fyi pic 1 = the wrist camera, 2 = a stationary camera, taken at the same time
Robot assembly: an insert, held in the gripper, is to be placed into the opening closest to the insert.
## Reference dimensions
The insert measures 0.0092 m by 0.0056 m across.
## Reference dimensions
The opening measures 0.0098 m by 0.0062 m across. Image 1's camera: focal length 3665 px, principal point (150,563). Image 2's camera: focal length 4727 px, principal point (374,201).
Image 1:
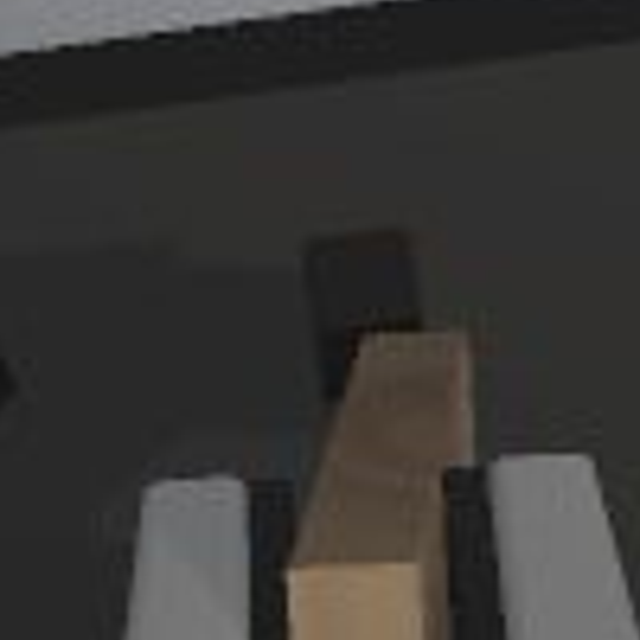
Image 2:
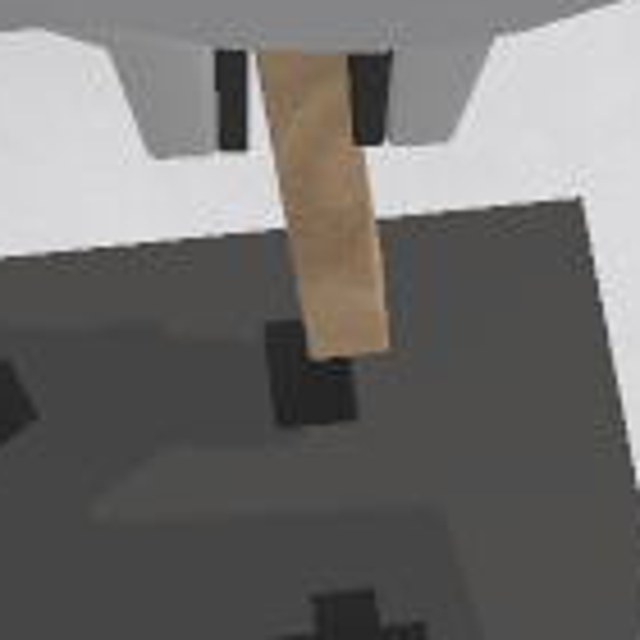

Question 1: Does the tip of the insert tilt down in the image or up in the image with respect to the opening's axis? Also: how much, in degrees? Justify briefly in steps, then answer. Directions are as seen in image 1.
Tip at (420,415)
30 mm back along its center line: (381,577)
If it were straight, that would be at (440,569)
The difference has a component of 9.7 px down in the image
At about 20.9 px/mm, that's 9.7 / 20.9 = 0.5 mm
Its back end leans asin(0.5 / 30) = 1° that way, so its tip points up in the image
So: Up, 1 degree
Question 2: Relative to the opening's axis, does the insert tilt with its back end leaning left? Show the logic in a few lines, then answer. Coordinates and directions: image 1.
Tip at (420,415)
30 mm back along its center line: (381,577)
If it were straight, that would be at (440,569)
The difference has a component of 59.5 px left
At about 21.79 px/mm, that's 59.5 / 21.79 = 2.7 mm
Its back end leans asin(2.7 / 30) = 5° that way, so its tip points right
So: Yes
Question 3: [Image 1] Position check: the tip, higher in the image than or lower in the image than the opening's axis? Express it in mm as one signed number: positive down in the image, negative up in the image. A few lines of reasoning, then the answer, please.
Tip at (420,415), opening at (366,316)
Gap along the axis ≈ 12.4 mm
Pushed straight in, it lands at (413,363)
Its miss has a component of 46.7 px down in the image
Scale that way ≈ 17.17 px/mm
Offset = 46.7 / 17.17 = 2.7 mm
So: 2.7
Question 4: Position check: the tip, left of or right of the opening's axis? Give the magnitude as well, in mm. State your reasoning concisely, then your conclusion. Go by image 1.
Tip at (420,415), opening at (366,316)
Gap along the axis ≈ 12.4 mm
Pushed straight in, it lands at (413,363)
Its miss has a component of 48.2 px right
Scale that way ≈ 17.58 px/mm
Offset = 48.2 / 17.58 = 2.7 mm
So: Right, 2.7 mm
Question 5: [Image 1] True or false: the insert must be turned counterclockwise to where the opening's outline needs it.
True
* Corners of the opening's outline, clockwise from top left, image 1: (300,240), (409,225), (431,392), (323,407)
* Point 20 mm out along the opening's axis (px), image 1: (372,398)
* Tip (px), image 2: (345,303)
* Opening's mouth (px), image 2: (310,371)
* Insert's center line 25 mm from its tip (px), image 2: (309,90)
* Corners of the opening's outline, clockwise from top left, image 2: (261,322), (343,314), (360,421), (276,430)
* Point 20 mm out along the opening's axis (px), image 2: (306,208)
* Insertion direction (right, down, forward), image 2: [0.00, 0.60, 0.80]
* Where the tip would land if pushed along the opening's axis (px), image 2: (346,402)
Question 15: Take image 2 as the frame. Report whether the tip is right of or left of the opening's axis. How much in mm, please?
Right, 2.6 mm
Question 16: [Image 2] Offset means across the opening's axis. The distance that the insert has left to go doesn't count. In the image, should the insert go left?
Yes
